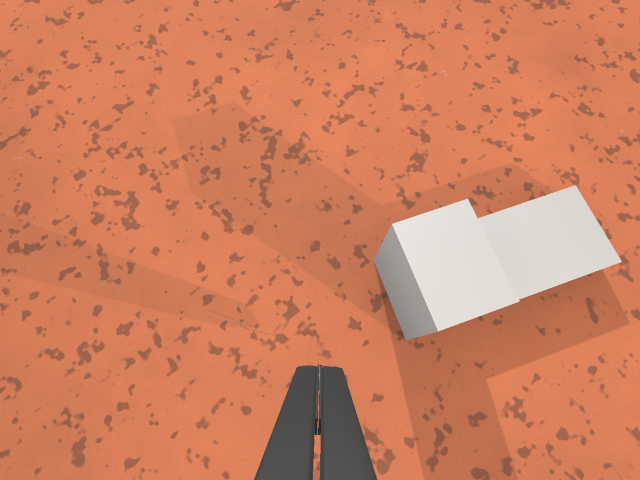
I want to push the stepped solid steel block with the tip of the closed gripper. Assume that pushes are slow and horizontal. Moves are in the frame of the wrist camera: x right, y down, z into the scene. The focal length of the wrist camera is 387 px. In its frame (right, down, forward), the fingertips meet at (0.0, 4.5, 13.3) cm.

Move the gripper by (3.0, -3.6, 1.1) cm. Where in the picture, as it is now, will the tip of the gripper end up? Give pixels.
(400, 266)

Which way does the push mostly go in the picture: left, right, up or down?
up

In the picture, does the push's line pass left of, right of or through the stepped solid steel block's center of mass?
Left of it

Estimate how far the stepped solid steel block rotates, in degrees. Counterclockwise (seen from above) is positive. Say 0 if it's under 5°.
-7

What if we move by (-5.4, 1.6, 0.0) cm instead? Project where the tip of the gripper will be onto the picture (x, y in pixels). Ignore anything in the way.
(163, 417)

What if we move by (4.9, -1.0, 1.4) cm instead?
(447, 331)

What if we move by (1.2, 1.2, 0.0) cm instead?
(354, 407)

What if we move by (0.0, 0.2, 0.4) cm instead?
(319, 372)

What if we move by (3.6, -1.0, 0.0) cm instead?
(424, 343)
